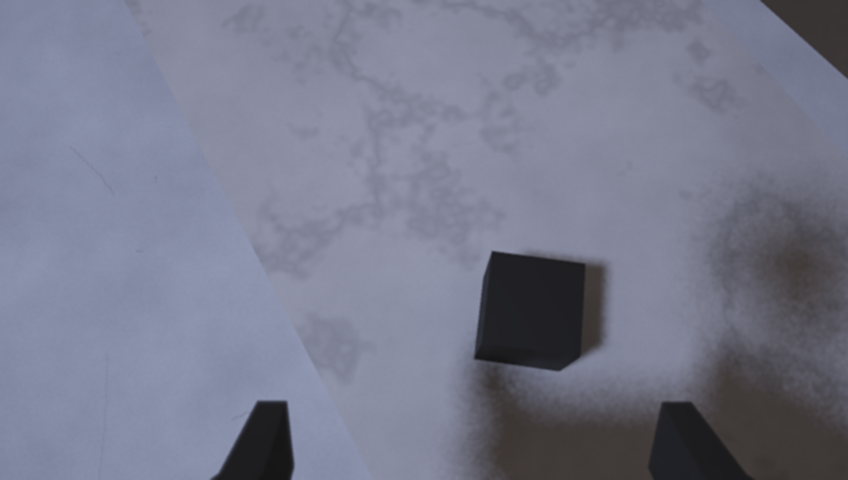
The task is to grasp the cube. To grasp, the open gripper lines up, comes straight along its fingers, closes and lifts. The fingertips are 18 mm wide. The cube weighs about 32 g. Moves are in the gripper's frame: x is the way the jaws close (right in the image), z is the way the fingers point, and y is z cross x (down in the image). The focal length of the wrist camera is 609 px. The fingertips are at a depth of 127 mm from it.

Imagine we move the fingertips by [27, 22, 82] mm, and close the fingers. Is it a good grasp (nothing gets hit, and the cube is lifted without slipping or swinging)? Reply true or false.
true

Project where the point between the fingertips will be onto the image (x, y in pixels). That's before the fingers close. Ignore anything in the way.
[531, 316]

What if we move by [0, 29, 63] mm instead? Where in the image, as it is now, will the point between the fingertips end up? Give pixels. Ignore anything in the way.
[455, 365]

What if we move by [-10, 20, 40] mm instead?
[424, 388]

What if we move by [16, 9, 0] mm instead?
[543, 467]

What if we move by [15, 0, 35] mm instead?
[519, 340]

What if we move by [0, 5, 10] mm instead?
[468, 422]
